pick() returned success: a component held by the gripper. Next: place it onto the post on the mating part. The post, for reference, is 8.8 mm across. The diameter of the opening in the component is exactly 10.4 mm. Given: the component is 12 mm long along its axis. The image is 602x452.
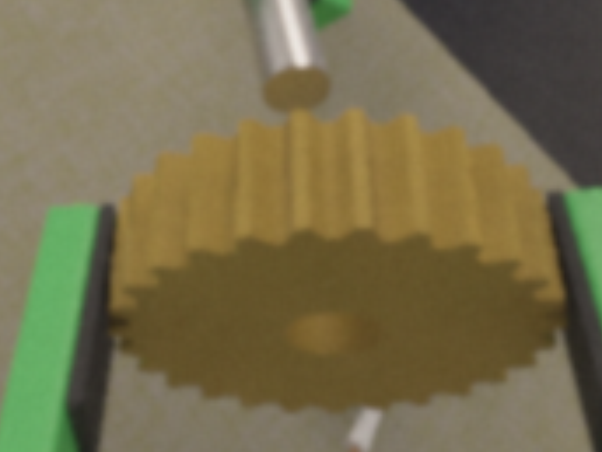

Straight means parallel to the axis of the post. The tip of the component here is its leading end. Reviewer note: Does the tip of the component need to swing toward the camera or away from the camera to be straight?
The tip needs to swing 8.7° away from the camera.
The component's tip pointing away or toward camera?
toward
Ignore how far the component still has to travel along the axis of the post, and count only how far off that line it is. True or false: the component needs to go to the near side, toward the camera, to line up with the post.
True
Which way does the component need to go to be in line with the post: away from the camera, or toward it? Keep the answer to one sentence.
It needs to go toward the camera.
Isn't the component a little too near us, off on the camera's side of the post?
No
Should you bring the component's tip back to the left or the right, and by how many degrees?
The left, 10.7°
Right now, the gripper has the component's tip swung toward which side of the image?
Right
